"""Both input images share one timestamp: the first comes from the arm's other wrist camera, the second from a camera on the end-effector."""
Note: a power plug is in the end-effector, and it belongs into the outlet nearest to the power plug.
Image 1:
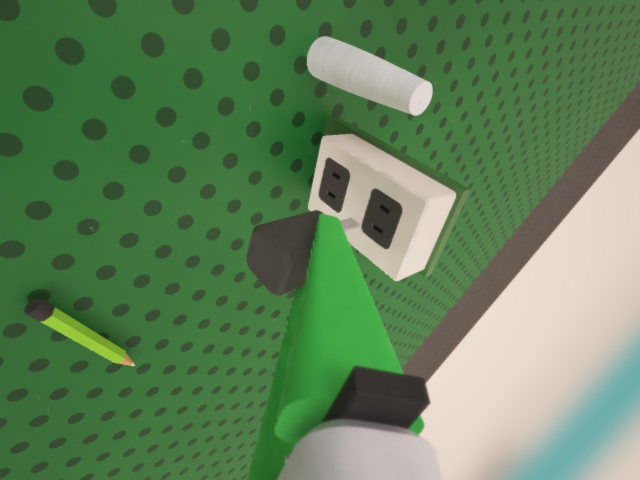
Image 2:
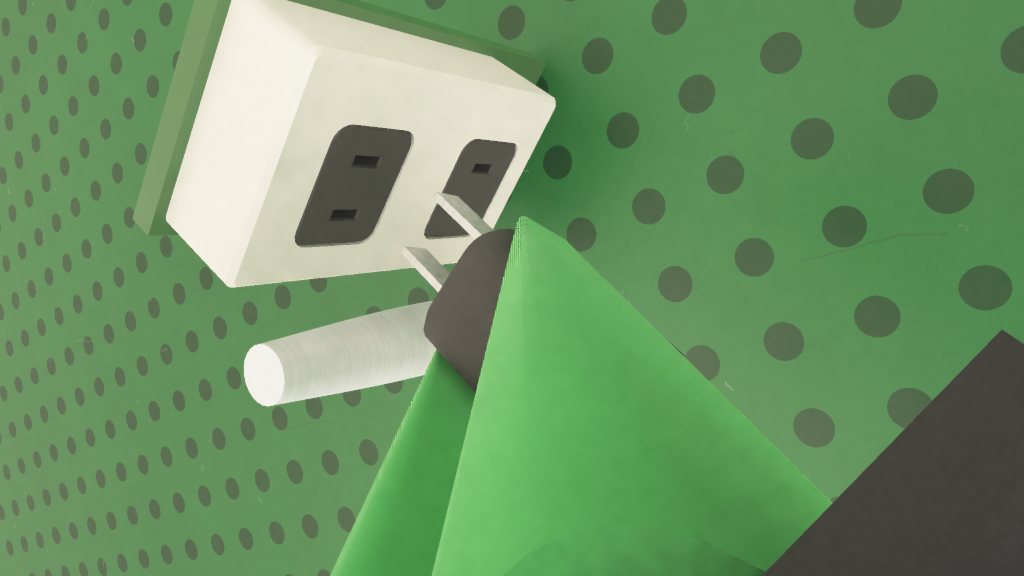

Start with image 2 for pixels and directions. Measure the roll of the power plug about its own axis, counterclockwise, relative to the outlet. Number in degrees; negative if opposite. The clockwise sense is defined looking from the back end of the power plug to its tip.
-6

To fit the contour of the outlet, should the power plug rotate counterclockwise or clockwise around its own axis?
Counterclockwise

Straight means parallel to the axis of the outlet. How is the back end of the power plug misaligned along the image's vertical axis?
Tilted down

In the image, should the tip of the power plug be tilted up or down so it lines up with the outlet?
down
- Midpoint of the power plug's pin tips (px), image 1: [351, 231]
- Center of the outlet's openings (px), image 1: [380, 219]
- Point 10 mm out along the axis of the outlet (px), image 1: [367, 222]
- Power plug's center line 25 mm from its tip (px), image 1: [316, 243]
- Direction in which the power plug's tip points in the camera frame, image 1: [0.70, -0.24, 0.67]
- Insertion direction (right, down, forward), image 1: [0.77, -0.23, 0.60]
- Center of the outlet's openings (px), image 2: [356, 188]
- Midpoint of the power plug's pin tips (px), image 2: [428, 223]
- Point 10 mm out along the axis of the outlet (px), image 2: [386, 215]
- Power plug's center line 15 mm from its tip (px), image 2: [475, 270]
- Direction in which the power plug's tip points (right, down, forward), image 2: [-0.63, -0.62, 0.46]
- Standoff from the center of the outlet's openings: 19.0 mm
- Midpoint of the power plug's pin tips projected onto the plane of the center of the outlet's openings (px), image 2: [367, 172]
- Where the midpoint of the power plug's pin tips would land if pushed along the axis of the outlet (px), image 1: [376, 224]
